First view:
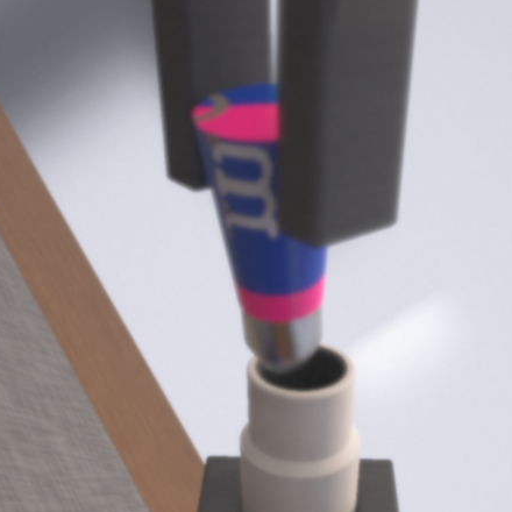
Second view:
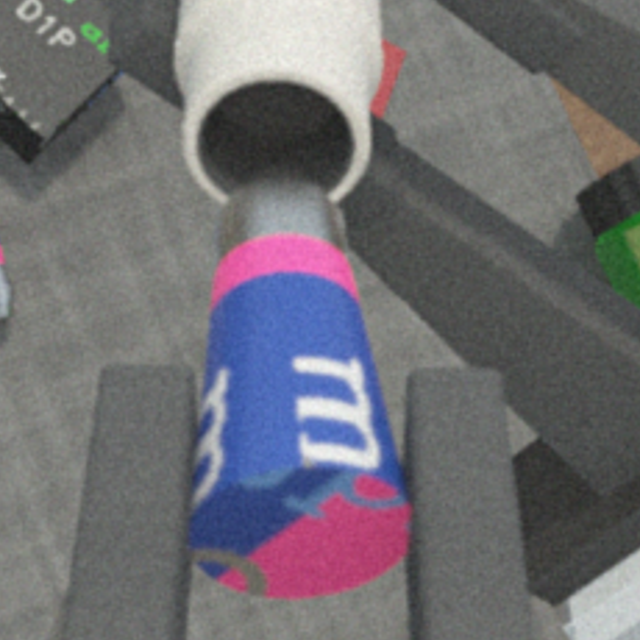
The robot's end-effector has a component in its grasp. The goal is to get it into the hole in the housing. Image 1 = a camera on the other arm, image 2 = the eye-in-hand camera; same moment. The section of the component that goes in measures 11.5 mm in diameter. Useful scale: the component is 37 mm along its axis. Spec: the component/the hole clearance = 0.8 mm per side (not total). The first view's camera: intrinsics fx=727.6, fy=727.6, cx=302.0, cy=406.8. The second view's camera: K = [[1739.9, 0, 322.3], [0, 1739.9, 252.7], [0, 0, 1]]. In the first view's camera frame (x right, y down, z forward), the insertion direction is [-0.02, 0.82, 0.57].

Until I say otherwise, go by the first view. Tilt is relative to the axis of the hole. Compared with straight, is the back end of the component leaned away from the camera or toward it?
Toward the camera
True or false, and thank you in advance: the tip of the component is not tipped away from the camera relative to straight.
False
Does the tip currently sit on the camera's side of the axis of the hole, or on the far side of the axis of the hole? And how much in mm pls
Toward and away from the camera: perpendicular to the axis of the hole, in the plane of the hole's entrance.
Camera's side, 2.1 mm
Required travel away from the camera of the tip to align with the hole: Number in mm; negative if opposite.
2.1
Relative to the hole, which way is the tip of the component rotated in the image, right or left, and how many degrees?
Right, 3 degrees
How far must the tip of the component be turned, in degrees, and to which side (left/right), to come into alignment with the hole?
3 degrees, left
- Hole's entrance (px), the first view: [301, 366]
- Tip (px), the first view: [285, 359]
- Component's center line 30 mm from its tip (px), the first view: [271, 167]
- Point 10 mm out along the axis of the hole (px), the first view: [302, 307]
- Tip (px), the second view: [275, 193]
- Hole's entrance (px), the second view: [275, 146]
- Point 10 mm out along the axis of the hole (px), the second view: [273, 213]
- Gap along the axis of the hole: 2.5 mm
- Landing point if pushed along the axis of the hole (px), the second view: [276, 176]
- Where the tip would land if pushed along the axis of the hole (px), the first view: [285, 373]
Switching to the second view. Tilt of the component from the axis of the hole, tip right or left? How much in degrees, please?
Left, 4 degrees
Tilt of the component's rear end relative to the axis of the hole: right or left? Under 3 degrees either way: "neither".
Right
